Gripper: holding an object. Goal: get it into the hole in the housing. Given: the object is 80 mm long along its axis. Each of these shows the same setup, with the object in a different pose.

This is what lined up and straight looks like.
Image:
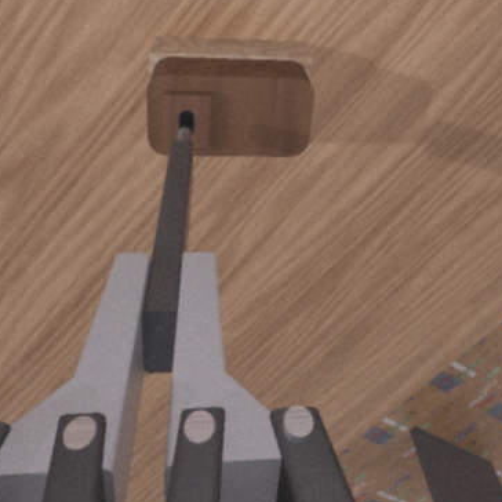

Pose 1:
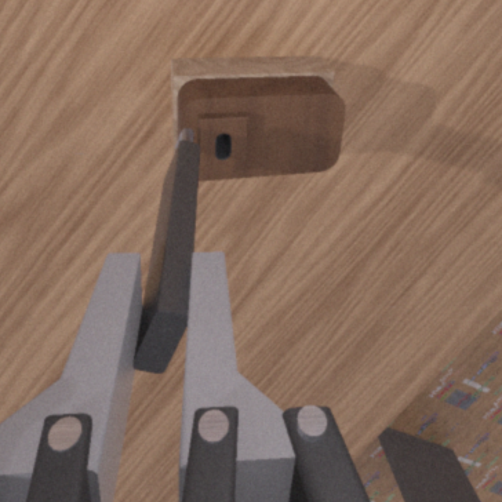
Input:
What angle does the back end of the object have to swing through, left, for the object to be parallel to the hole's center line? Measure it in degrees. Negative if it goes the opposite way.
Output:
-8
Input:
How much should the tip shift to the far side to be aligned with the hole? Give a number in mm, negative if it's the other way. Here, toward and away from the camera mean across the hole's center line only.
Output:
+7.5
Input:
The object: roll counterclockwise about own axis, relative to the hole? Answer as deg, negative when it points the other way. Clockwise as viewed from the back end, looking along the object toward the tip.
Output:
-19
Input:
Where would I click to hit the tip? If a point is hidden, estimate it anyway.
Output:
(184, 138)
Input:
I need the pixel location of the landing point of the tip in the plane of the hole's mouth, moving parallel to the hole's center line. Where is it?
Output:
(184, 137)

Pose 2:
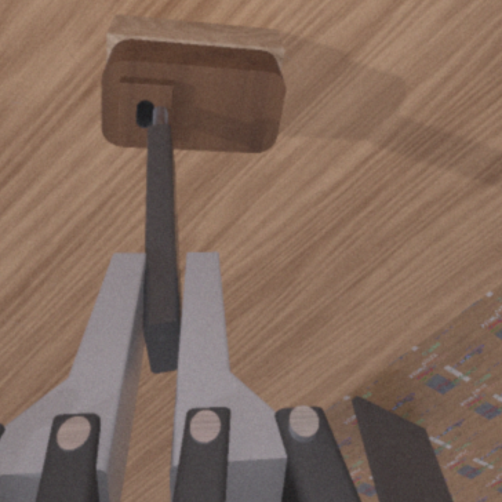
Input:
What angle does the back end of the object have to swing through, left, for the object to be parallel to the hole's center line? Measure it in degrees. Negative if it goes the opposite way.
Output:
+5
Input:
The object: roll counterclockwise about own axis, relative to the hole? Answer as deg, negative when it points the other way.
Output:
+9
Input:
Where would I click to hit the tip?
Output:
(161, 116)
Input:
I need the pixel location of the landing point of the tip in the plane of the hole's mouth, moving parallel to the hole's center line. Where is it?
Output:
(161, 116)

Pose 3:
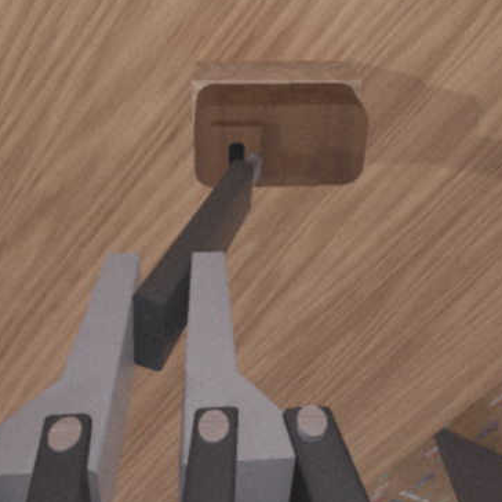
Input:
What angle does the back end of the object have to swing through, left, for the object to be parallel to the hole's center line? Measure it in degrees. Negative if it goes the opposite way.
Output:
-19
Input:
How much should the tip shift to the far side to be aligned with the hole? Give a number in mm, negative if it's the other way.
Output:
-4.0
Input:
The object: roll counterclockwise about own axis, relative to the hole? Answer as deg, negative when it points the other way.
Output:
-2
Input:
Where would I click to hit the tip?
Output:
(255, 165)
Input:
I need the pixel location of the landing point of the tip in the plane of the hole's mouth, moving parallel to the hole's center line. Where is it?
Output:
(255, 163)

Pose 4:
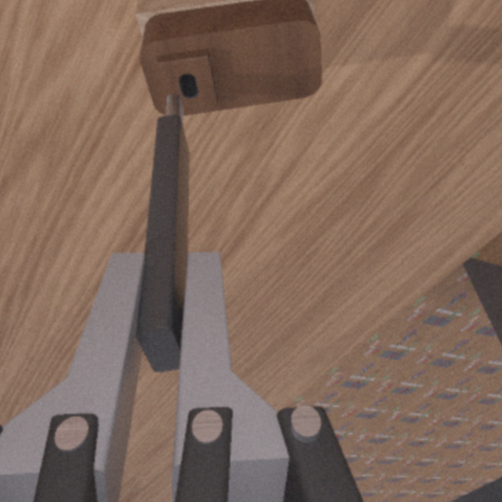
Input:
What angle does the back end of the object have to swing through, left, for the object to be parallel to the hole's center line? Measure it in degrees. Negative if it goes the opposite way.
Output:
0
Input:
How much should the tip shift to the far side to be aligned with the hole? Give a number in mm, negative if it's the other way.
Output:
-1.1
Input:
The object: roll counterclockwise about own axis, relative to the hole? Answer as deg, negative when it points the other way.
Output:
-1
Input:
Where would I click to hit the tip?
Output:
(175, 104)
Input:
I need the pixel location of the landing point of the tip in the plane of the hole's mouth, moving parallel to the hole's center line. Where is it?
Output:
(176, 88)
